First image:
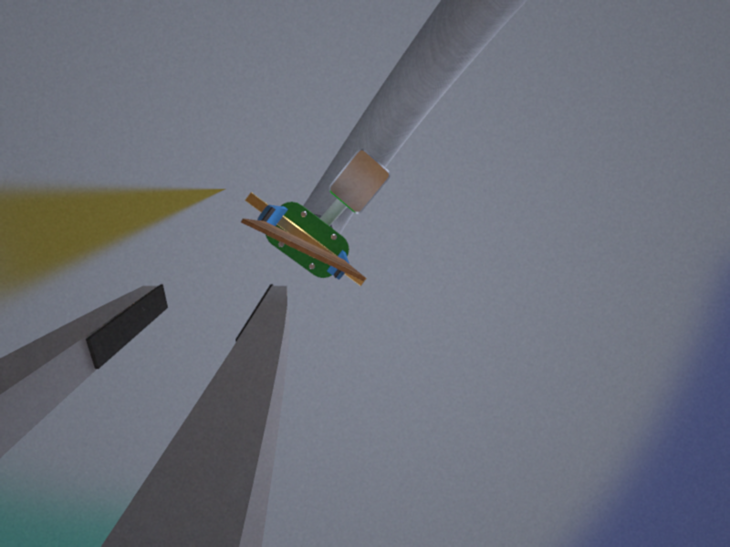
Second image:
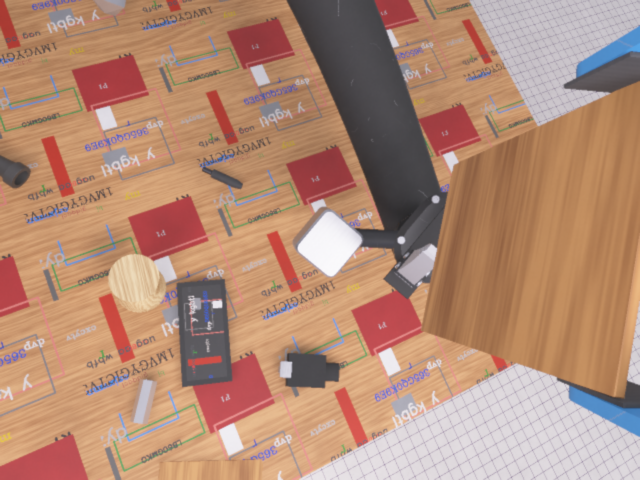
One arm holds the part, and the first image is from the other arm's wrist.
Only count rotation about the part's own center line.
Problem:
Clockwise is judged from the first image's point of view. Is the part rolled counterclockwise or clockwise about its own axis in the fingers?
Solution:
Counterclockwise
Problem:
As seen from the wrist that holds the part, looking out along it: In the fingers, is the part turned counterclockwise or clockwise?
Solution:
Clockwise
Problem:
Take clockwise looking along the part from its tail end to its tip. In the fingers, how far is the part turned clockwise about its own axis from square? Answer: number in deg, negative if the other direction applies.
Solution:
+11
